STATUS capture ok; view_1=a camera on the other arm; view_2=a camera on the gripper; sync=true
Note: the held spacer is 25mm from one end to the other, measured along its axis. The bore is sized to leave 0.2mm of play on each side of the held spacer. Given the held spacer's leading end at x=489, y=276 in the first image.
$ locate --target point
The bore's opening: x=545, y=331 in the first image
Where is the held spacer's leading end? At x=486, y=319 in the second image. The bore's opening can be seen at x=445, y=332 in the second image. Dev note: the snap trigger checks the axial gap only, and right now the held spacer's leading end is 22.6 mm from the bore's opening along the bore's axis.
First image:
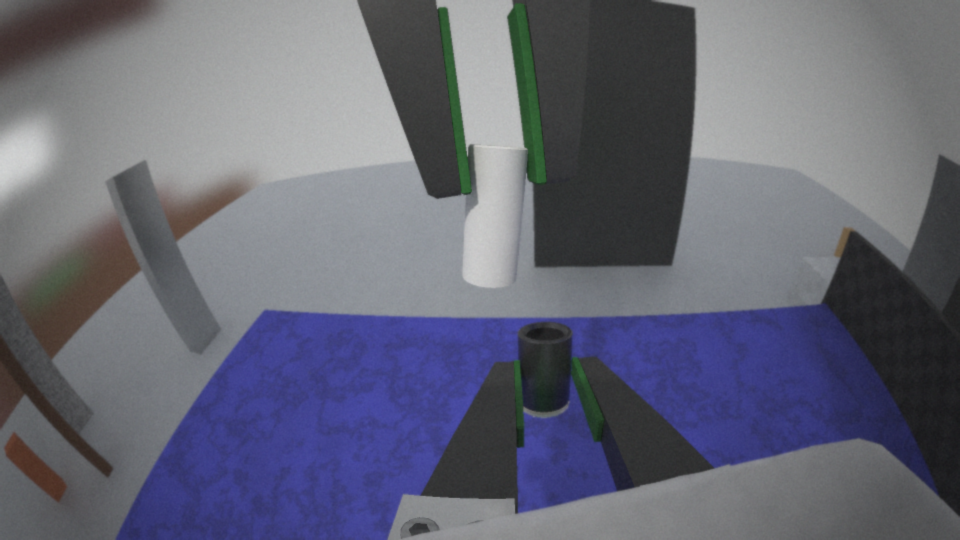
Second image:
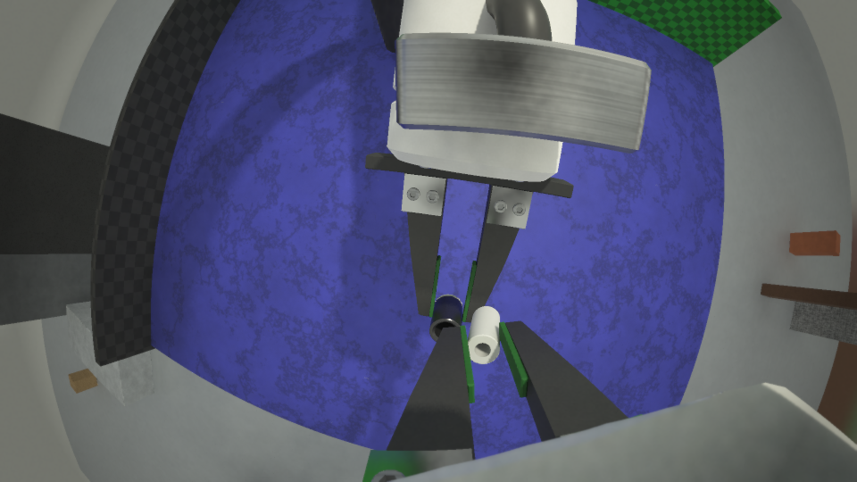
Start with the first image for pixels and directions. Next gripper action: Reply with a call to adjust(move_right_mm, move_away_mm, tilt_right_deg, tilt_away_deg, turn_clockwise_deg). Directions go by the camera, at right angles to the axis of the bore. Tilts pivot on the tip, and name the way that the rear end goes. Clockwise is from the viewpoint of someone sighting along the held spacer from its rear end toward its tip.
adjust(12.4, 25.7, -8, 9, 0)
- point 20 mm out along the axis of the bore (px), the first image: x=544, y=261
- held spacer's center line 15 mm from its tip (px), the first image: x=494, y=199
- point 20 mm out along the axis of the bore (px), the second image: x=442, y=359
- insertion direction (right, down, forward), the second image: [0.11, -0.32, 0.94]
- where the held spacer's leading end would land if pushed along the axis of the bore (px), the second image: x=483, y=291
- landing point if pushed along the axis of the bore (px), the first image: x=494, y=378
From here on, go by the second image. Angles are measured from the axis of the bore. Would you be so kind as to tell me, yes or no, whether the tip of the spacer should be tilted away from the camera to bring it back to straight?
No
